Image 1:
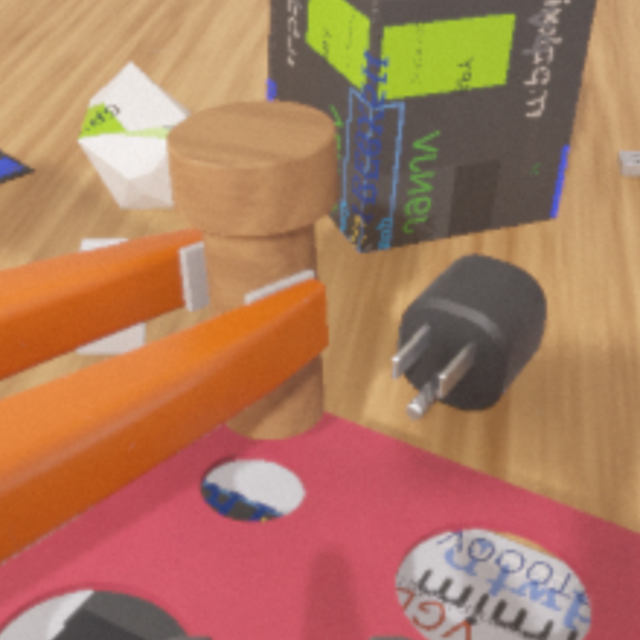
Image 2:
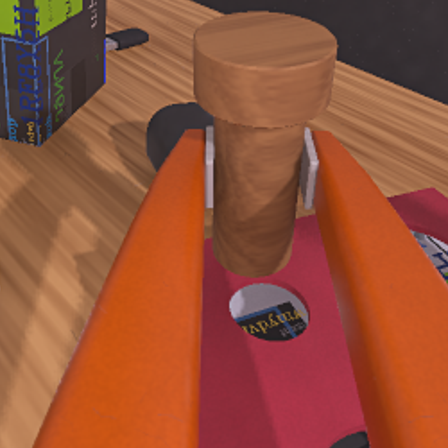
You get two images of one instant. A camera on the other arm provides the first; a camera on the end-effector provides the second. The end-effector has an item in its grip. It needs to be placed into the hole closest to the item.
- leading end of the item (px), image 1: (273, 408)
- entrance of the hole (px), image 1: (252, 485)
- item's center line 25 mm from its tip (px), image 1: (264, 308)
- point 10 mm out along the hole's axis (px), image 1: (253, 449)
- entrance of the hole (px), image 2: (269, 307)
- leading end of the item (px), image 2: (251, 246)
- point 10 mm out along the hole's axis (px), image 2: (275, 280)
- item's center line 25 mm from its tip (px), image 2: (256, 175)
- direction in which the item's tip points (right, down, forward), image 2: [-0.01, 0.87, 0.50]
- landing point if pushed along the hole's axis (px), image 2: (246, 281)
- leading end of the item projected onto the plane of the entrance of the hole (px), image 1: (271, 455)

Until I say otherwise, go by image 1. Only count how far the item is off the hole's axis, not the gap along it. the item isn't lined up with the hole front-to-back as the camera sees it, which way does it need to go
forward, toward the camera

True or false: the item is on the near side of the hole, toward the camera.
False

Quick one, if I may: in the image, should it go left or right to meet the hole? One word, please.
left

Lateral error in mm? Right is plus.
3.9 mm

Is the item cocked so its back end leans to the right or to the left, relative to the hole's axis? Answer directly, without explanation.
left

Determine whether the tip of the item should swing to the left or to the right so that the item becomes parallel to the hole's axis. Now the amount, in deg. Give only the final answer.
5.7° left

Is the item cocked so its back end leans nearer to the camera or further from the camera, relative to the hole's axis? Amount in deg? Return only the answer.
2.3° further
